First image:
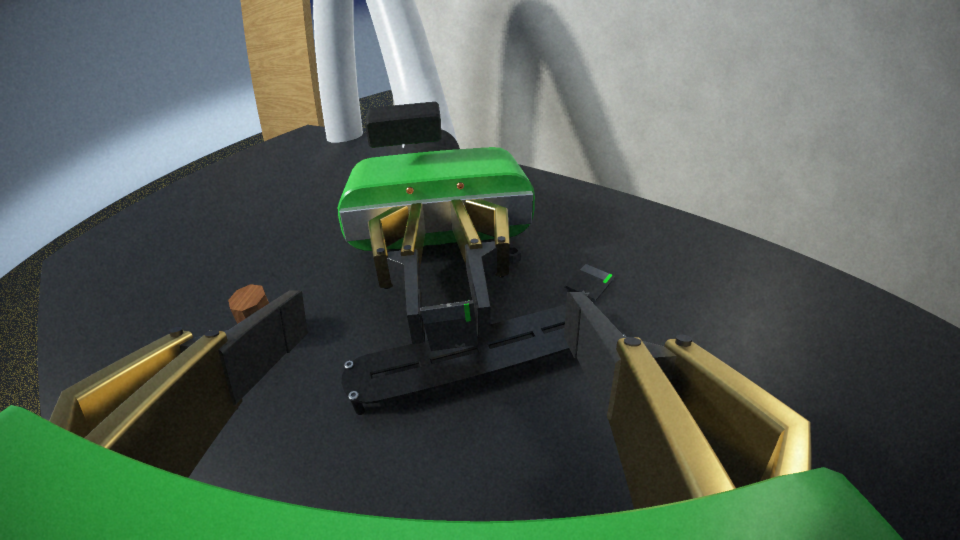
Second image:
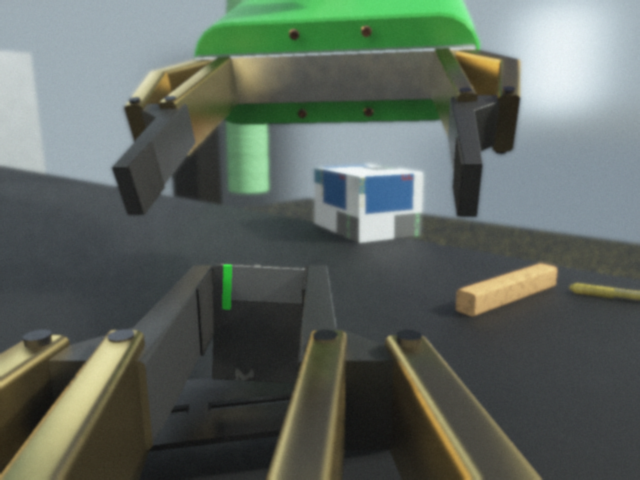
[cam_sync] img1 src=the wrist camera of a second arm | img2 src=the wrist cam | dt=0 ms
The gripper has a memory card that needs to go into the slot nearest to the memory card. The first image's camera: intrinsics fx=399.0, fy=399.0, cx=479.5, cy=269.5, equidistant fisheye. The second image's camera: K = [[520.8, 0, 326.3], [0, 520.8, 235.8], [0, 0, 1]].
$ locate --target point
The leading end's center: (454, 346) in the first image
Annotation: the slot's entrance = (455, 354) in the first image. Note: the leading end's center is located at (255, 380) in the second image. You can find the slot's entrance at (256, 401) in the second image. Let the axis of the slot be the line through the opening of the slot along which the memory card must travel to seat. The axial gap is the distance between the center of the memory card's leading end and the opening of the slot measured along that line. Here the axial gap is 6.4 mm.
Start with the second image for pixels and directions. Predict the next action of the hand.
Tilt the memory card's rear end 4.3° left and 6.5° towards the camera, pivoting on its leading end. Turn it 11.2° counterclockwise, as seen from its rear end. Then push it straight in.
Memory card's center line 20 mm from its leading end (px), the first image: (449, 322)
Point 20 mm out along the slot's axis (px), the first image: (452, 327)
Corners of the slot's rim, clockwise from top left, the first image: (430, 358), (477, 346), (478, 351), (432, 363)
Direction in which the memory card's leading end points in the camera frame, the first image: [0.05, 0.72, 0.69]
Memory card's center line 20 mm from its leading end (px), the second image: (258, 309)
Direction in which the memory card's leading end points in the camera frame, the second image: [-0.05, 0.99, 0.10]
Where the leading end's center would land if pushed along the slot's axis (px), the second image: (256, 401)
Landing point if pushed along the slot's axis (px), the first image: (455, 355)
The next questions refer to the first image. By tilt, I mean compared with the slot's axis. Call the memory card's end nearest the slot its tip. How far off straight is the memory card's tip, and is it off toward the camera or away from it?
7.1°, away from the camera
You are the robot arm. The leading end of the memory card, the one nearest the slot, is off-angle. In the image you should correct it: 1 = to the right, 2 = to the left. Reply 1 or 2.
2
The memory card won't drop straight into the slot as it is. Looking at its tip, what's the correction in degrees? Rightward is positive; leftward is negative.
-3.1°
